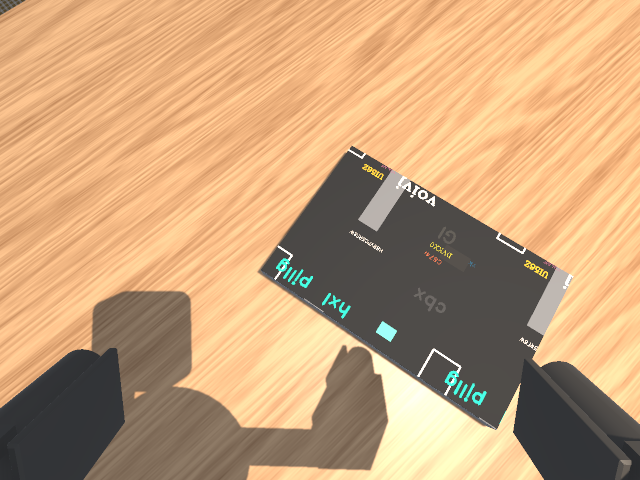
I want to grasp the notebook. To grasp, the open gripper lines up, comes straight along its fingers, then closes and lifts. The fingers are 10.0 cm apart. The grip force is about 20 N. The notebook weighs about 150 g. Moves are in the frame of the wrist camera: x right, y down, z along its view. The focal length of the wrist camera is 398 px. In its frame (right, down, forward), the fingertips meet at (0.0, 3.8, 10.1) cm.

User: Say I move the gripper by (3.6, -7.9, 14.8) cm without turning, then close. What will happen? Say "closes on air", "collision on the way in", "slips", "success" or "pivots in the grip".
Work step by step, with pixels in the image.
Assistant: Open fingertips: (296, 171) and (457, 175)
Their height above the table: 1.2 cm
Way in: clear.
The fingers overlap it by 0.7 cm from their tips.
They meet a corner or a slope.
That's too steep for friction to hold.
Answer: slips
